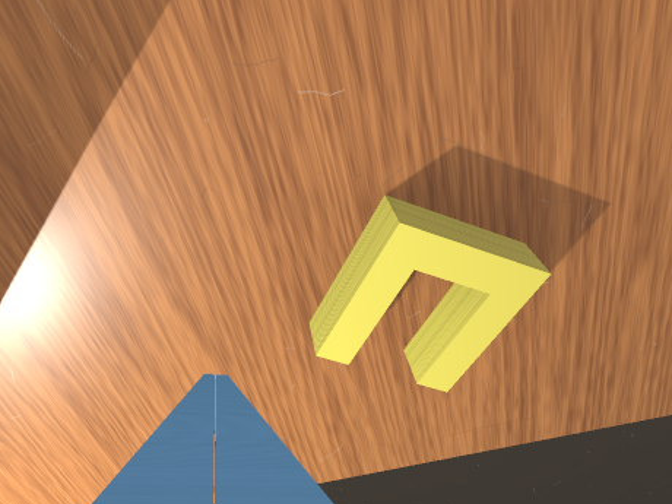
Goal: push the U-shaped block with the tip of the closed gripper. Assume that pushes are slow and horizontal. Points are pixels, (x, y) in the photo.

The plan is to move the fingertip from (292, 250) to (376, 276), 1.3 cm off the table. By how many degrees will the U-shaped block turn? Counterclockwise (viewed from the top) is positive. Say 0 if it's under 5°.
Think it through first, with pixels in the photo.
In the photo, it goes mostly right.
The center of mass is at (425, 291).
The push's line passes through the center of mass.
Pushing right, through the center of mass, slides it with almost no turn.
Answer: 0
